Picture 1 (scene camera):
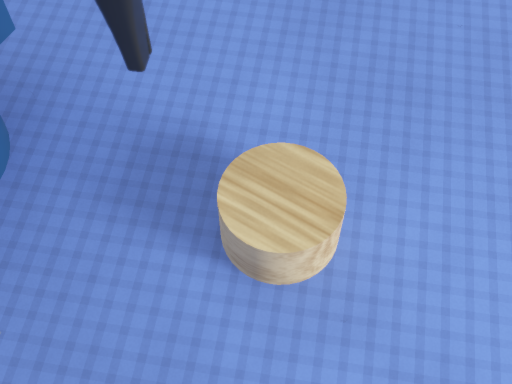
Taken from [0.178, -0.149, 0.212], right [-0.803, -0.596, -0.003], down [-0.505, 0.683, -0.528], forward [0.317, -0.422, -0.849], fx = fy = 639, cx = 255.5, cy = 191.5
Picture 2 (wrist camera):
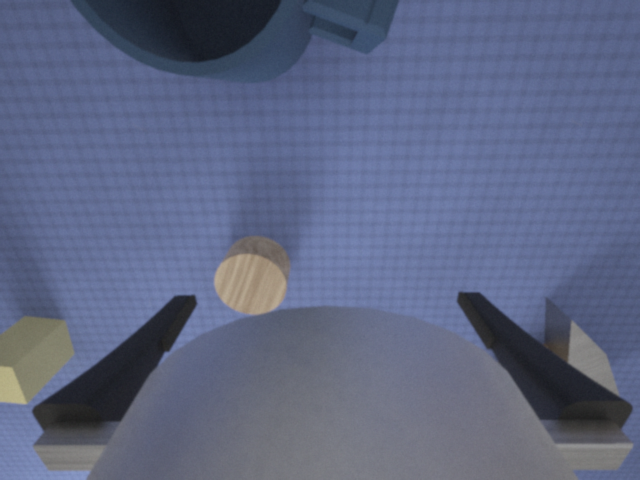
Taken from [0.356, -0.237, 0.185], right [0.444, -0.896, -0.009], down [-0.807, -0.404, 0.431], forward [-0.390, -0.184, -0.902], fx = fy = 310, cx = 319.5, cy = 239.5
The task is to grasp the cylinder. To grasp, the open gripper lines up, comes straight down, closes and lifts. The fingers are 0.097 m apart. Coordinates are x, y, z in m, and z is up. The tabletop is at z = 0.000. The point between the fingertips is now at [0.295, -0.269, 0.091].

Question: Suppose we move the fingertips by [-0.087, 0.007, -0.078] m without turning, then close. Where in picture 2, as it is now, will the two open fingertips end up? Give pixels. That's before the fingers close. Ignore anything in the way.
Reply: [191, 319] and [328, 317]

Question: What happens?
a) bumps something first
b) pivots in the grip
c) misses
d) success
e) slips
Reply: c

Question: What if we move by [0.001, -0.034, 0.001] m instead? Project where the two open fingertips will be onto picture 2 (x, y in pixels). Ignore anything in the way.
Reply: [280, 330] and [531, 328]

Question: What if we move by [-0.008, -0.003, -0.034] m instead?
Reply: [224, 271] and [424, 268]
